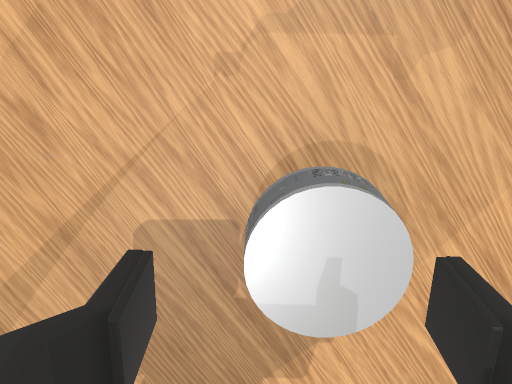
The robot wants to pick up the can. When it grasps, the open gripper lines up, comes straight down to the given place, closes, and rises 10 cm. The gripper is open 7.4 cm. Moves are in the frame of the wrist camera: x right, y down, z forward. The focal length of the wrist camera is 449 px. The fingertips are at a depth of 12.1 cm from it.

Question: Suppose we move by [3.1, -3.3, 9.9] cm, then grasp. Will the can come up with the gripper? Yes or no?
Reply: No

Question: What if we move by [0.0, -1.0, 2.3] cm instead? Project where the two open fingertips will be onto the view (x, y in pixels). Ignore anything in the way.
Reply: [171, 238] and [402, 243]
